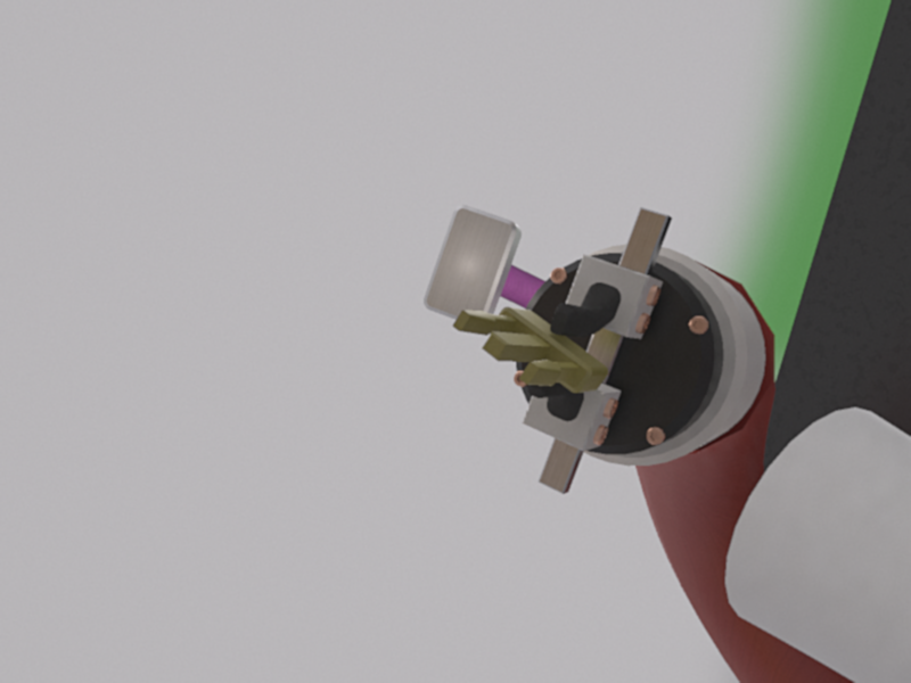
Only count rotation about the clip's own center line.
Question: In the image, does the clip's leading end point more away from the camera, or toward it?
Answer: toward

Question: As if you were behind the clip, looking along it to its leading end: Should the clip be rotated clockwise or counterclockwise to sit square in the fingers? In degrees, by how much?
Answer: 15° clockwise

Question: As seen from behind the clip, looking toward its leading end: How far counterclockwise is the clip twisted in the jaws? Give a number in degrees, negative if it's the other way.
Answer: 15

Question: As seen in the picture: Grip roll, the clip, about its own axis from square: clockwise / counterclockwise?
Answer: clockwise

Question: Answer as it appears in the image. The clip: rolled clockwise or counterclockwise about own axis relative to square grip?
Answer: clockwise
